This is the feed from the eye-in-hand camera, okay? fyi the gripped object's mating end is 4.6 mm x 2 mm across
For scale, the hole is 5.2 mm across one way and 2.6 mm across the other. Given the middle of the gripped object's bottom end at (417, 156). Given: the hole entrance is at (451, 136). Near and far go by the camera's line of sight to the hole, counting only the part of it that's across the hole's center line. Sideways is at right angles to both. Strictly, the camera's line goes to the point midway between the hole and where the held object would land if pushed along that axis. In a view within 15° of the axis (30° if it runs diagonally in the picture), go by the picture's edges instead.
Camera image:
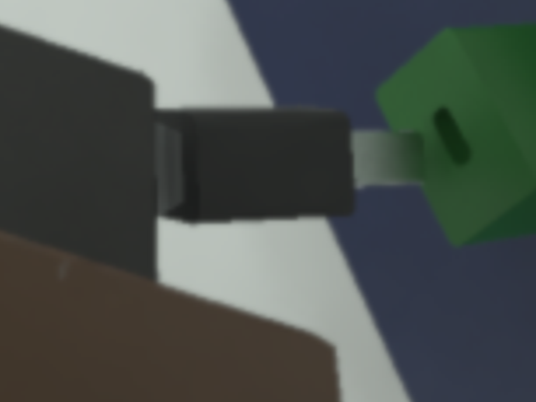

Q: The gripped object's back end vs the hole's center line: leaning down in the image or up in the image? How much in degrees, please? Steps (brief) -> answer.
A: Leading end at (417, 156)
20 mm back along its center line: (240, 162)
If it were straight, that would be at (247, 177)
The difference has a component of 15.3 px up in the image
At about 12.48 px/mm, that's 15.3 / 12.48 = 1.2 mm
Its back end leans asin(1.2 / 20) = 3° that way, so its leading end points down in the image
Answer: up, 3°
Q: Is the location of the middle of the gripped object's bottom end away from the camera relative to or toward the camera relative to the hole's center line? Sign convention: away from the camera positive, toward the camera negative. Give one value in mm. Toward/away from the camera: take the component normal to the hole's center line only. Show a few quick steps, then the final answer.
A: Leading end at (417, 156), hole at (451, 136)
Gap along the axis ≈ 1.5 mm
Pushed straight in, it lands at (429, 155)
Its miss has a component of 25.7 px away from the camera
Scale that way ≈ 7.92 px/mm
Offset = 25.7 / 7.92 = 3.2 mm
Answer: 3.2
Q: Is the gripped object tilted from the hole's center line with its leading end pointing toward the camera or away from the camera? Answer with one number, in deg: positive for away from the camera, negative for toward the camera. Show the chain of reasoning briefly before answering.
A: Leading end at (417, 156)
20 mm back along its center line: (240, 162)
If it were straight, that would be at (247, 177)
The difference has a component of 4.0 px away from the camera
At about 7.16 px/mm, that's 4.0 / 7.16 = 0.6 mm
Its back end leans asin(0.6 / 20) = 2° that way, so its leading end points toward the camera
Answer: -2
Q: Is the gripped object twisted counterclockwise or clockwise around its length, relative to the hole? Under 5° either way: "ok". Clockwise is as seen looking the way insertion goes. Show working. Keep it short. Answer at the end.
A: Across its leading end, its midline runs from (415, 130) to (419, 183)
Matched to the hole, that would run from (406, 133) to (428, 180)
So it's rolled about 31° clockwise
Answer: clockwise
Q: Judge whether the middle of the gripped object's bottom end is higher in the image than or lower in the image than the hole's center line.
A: lower
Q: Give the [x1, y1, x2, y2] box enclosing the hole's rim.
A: [432, 106, 471, 166]
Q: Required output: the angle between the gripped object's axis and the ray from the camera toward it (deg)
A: 48°
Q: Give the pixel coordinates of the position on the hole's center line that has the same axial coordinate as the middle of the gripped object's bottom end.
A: (439, 137)
